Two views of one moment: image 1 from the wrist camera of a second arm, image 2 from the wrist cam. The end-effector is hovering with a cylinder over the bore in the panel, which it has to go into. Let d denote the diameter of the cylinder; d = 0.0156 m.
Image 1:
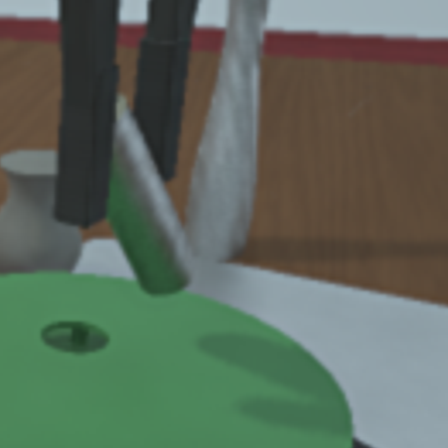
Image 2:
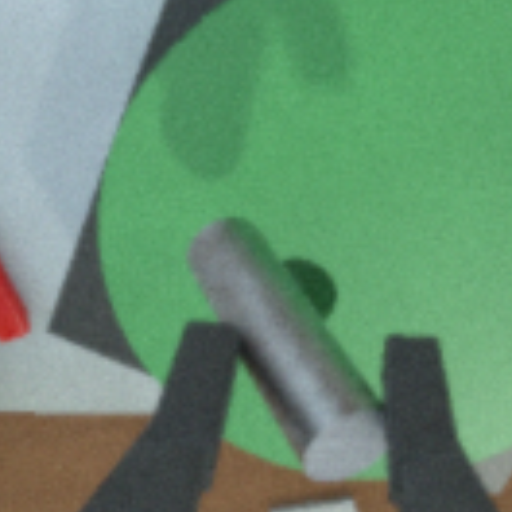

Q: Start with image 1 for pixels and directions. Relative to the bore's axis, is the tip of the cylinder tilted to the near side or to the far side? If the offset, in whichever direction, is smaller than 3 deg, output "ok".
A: far side

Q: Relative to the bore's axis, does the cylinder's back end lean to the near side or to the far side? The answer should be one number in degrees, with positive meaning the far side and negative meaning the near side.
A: -20.7

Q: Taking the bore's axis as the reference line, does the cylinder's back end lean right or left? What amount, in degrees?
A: 23.3 deg left
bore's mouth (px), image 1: (74, 336)
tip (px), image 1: (168, 273)
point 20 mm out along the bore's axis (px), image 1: (80, 268)
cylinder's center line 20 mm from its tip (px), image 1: (142, 218)
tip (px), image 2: (225, 250)
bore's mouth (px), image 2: (296, 295)
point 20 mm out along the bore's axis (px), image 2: (290, 339)
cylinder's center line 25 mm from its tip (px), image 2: (275, 332)
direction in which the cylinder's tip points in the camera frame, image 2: [-0.41, -0.38, 0.83]
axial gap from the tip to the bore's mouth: 18.8 mm
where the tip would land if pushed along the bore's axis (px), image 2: (236, 215)
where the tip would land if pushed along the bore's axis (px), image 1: (160, 337)

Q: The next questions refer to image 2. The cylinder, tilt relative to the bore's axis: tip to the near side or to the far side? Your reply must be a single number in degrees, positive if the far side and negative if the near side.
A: -9.5

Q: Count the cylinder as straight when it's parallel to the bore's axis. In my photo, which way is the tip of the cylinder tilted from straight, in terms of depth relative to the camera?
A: Toward the camera

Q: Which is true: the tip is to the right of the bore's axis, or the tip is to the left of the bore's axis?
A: left

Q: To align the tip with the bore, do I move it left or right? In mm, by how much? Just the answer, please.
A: 16.1 mm right
